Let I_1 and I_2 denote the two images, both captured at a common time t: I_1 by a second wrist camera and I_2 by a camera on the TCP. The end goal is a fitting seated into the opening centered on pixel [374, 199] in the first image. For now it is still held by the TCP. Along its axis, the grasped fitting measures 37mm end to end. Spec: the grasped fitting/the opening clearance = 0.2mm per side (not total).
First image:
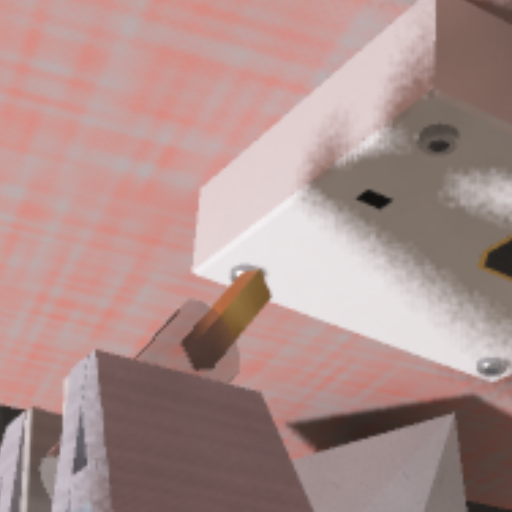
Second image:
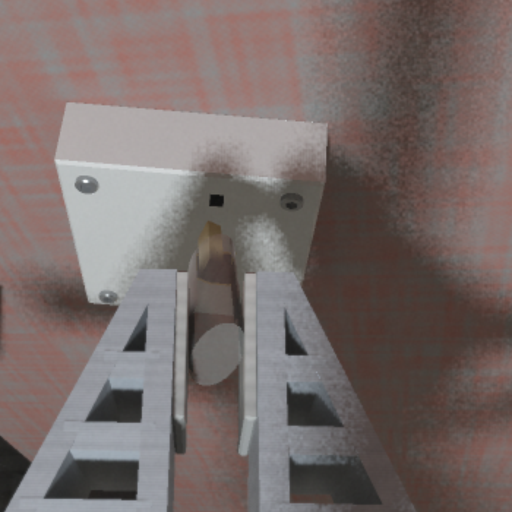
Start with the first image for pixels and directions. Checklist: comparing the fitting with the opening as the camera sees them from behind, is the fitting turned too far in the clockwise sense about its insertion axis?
Yes

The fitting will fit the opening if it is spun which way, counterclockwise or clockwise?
counterclockwise

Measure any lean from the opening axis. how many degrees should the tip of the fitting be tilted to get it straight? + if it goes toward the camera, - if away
+24.5°

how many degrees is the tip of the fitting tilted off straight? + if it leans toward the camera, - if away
-24.5°

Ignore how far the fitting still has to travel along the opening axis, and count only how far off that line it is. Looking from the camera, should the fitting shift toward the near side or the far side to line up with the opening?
Far side

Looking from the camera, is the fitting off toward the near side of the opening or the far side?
Near side

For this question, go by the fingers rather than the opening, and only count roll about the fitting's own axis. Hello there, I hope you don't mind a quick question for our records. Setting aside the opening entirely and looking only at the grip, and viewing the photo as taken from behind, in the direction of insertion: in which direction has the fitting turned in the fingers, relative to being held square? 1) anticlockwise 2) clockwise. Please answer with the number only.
2

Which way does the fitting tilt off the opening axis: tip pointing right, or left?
right

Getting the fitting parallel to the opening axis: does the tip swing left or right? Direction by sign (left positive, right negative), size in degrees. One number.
22.8

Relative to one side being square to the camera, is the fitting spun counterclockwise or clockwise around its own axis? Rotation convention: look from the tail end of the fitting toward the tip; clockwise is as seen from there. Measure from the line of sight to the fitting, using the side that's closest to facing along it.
clockwise
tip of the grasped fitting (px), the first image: [257, 283]
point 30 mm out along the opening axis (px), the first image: [365, 426]
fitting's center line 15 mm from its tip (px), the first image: [192, 360]
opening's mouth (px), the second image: [216, 200]
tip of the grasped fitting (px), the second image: [209, 231]
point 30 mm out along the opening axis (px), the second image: [201, 342]
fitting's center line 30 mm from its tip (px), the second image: [215, 324]
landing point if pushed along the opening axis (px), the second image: [218, 149]
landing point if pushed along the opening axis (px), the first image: [267, 154]
